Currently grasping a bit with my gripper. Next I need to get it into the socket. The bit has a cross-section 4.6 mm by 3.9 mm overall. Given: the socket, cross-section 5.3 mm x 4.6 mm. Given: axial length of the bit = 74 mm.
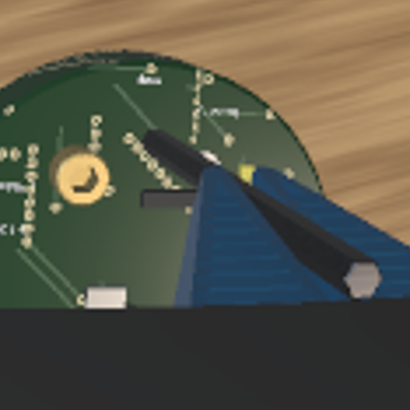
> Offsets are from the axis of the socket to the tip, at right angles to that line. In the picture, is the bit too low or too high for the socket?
It's too high in the picture.

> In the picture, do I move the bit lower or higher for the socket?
Move it lower in the picture.

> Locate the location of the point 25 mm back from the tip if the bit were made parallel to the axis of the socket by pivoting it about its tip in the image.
(204, 174)

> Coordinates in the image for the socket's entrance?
(83, 179)

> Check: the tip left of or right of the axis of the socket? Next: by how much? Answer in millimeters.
10 mm right

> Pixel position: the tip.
(153, 141)

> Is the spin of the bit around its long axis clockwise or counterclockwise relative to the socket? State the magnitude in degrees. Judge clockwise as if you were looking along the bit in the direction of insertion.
Hard to tell from this view: somewhere between 17° clockwise and 14° counterclockwise. A closer look or another angle would help.

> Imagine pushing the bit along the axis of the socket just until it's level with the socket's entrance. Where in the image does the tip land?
(146, 136)

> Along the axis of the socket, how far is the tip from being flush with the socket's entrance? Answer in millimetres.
4 mm
